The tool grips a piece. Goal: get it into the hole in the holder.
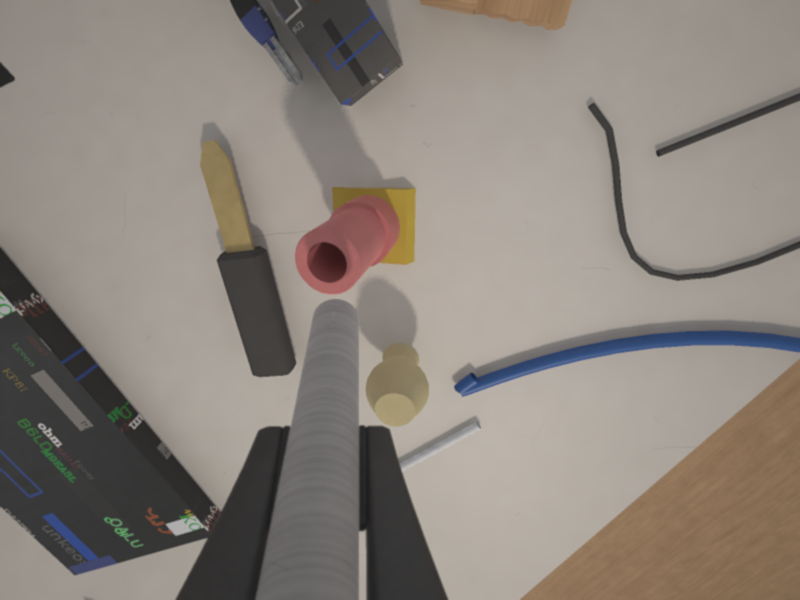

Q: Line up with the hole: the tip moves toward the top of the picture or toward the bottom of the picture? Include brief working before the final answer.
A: Tip at [336, 318], hole at [326, 262]
Gap along the axis ≈ 13.6 mm
Pushed straight in, it lands at [351, 299]
Its miss has a component of 34.7 px toward the bottom of the picture
Scale that way ≈ 2.95 px/mm
Offset = 34.7 / 2.95 = 11.8 mm
So: Up
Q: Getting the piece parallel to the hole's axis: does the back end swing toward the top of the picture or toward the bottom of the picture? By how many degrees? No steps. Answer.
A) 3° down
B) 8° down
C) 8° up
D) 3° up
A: D
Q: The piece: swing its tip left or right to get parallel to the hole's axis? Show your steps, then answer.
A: Tip at [336, 318]
50 mm back along its center line: [322, 453]
If it were straight, that would be at [238, 437]
The difference has a component of 77.3 px right
At about 5.11 px/mm, that's 77.3 / 5.11 = 15.1 mm
Its back end leans asin(15.1 / 50) = 18° that way, so its tip points left
So: Right
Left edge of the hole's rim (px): [306, 261]
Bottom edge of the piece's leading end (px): [337, 335]
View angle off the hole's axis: 29°
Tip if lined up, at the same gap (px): [308, 278]
